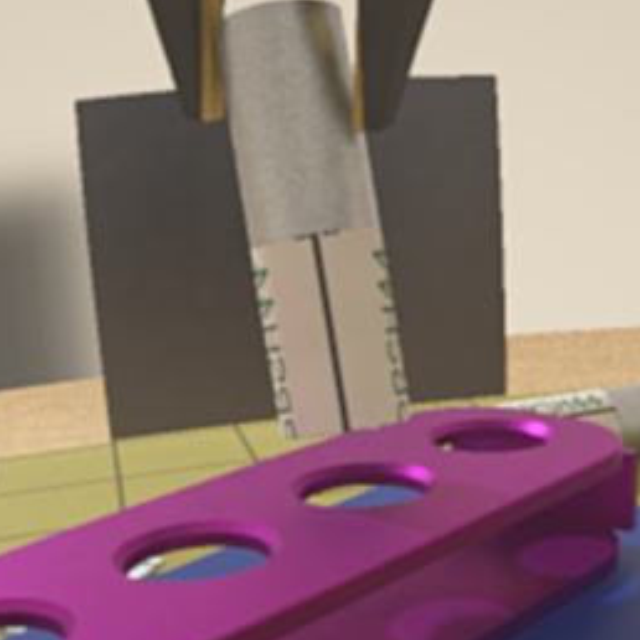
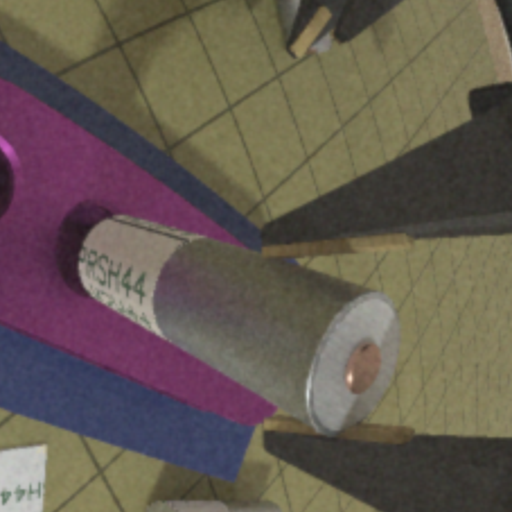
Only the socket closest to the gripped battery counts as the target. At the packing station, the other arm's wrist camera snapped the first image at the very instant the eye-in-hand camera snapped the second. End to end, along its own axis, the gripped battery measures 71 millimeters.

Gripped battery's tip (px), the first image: (346, 429)
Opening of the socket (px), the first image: (363, 483)
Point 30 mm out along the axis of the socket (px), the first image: (353, 302)
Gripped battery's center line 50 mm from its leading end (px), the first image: (297, 130)
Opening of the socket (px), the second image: (97, 248)
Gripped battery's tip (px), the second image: (119, 260)
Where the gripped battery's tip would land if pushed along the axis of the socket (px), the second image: (96, 258)
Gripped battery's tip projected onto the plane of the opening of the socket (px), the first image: (350, 482)
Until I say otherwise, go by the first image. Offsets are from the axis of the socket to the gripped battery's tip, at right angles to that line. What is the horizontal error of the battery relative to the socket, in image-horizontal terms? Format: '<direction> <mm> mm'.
left 2 mm
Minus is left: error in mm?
-2 mm
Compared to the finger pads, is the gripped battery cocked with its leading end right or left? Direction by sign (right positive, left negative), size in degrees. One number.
17.4
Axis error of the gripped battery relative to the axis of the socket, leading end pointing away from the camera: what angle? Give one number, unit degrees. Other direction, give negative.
-11.1
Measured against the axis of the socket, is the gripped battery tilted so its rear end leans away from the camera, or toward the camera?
Away
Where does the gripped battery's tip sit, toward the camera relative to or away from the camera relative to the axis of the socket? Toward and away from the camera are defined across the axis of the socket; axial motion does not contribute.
Away
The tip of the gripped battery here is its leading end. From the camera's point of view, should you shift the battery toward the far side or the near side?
The near side
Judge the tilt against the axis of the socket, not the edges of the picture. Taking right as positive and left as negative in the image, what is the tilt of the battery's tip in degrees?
5.8°
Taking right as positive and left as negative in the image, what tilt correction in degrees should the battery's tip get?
-5.8°
